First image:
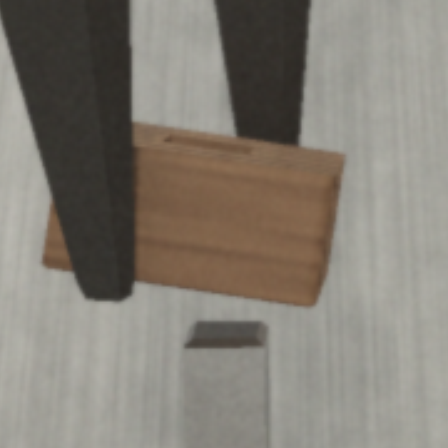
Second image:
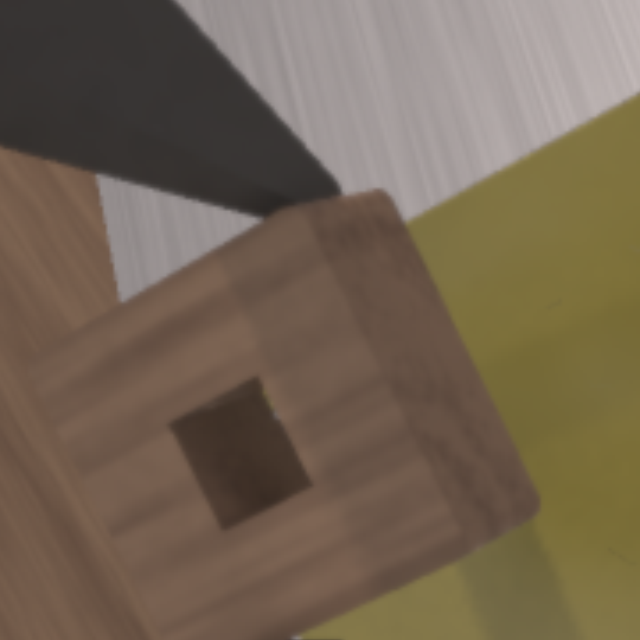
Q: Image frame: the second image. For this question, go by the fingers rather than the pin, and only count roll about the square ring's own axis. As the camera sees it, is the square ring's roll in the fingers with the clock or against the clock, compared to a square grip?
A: against the clock

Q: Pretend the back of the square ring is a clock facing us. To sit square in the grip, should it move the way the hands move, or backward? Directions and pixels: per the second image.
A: It should move the way the hands move, 23°.

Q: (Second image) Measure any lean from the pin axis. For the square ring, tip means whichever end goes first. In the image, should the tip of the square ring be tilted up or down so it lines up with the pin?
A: down

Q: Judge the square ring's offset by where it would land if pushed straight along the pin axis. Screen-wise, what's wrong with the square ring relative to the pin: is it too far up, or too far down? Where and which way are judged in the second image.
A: It's too far up on the screen.

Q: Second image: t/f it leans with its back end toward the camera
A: false

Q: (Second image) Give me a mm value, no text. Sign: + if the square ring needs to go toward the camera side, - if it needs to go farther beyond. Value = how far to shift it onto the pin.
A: -3.1

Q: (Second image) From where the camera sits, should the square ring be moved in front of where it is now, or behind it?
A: behind
